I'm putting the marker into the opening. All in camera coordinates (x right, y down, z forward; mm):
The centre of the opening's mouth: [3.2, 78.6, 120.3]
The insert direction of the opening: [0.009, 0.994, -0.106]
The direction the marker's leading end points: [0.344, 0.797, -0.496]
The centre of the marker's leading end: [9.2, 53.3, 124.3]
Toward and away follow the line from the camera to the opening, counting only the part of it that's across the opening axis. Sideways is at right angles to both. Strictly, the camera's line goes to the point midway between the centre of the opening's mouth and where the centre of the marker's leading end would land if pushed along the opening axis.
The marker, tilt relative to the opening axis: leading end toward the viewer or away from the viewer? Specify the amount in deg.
Toward, 25°
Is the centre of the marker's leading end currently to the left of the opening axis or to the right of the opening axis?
Right
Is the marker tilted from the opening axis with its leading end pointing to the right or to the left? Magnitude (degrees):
Right, 21°
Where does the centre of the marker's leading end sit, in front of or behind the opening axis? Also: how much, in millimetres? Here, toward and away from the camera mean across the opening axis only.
Behind, 1.6 mm
